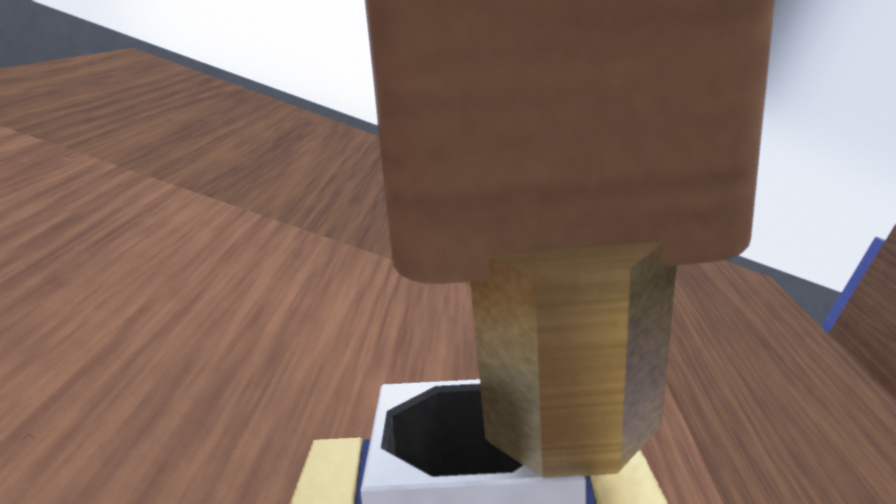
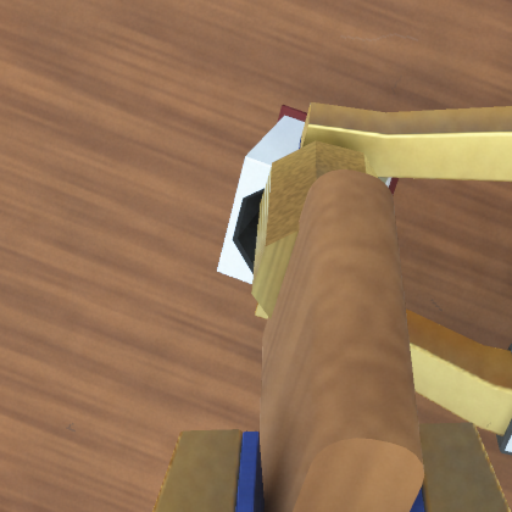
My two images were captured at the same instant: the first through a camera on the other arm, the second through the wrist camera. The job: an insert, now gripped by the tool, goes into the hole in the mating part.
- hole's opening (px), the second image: (292, 239)

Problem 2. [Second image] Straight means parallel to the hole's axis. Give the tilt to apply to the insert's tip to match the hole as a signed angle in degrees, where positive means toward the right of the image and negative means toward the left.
+15°

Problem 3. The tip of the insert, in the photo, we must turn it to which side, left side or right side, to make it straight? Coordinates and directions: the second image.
right

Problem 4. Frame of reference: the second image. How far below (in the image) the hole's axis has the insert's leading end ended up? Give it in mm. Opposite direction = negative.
-11.7
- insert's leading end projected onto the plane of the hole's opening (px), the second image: (326, 188)
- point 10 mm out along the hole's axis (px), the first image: (465, 358)
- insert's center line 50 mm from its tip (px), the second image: (328, 366)
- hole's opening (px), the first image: (469, 424)
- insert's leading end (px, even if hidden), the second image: (322, 194)
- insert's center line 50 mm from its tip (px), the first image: (564, 35)
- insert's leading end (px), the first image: (568, 412)

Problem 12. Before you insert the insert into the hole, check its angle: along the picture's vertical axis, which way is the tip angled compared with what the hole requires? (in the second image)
Up

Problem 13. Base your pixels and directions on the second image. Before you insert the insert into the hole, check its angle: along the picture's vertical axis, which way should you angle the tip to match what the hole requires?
Down
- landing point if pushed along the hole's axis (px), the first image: (568, 433)

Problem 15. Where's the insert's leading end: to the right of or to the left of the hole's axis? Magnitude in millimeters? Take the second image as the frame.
right, 7.1 mm

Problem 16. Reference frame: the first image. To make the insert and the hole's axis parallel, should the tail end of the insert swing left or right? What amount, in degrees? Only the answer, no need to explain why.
right, 1°
